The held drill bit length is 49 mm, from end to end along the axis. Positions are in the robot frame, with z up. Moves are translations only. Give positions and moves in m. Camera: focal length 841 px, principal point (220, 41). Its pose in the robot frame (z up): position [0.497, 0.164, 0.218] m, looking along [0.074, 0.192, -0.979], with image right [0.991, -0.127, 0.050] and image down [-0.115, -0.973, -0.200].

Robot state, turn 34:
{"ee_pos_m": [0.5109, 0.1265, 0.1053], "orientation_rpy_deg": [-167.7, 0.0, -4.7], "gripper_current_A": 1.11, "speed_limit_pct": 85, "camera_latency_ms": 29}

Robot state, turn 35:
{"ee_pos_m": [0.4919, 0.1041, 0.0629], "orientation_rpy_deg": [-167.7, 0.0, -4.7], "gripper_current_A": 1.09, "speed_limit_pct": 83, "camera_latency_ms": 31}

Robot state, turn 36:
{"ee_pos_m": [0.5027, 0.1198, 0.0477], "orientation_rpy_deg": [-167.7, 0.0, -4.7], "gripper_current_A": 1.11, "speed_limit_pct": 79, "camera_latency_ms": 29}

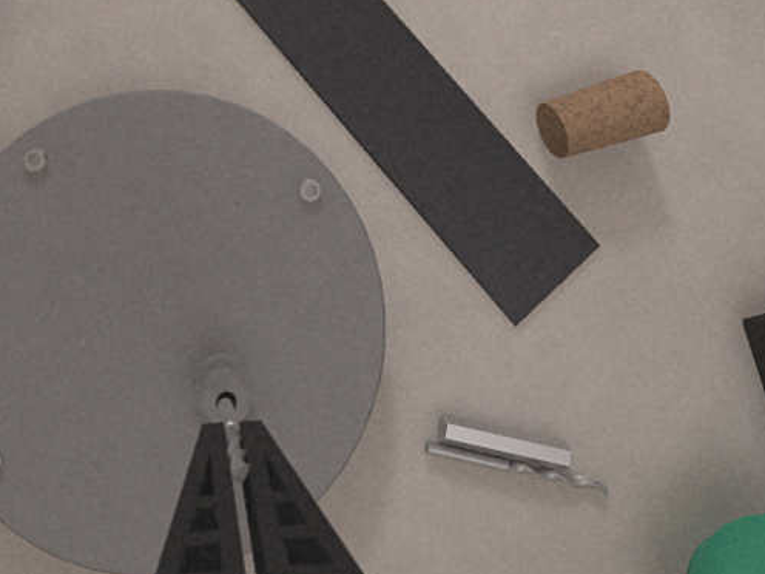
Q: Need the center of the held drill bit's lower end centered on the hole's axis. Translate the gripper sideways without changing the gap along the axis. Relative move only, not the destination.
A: [0.0006, -0.0003, 0.0000]
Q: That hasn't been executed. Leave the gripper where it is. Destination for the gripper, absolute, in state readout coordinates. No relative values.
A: [0.5027, 0.1198, 0.0477]
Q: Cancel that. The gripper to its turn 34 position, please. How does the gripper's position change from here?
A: [0.0082, 0.0067, 0.0576]
